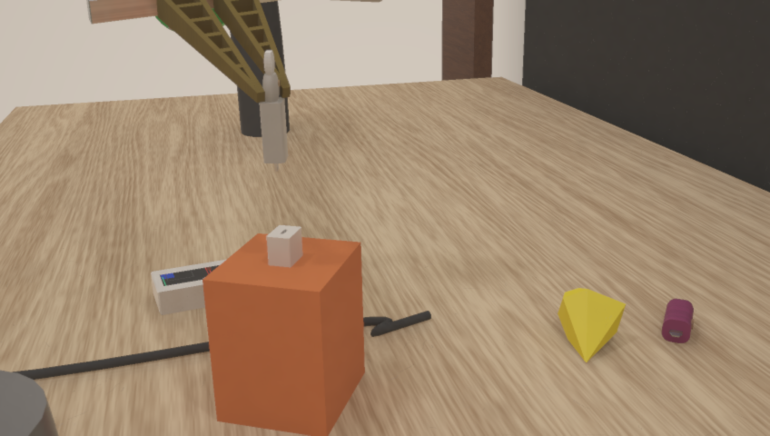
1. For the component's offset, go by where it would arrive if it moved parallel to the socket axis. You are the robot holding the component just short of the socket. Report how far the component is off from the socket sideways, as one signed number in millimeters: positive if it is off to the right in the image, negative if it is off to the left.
-1.5 mm

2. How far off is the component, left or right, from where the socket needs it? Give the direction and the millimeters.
1.5 mm left

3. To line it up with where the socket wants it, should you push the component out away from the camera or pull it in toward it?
Push out
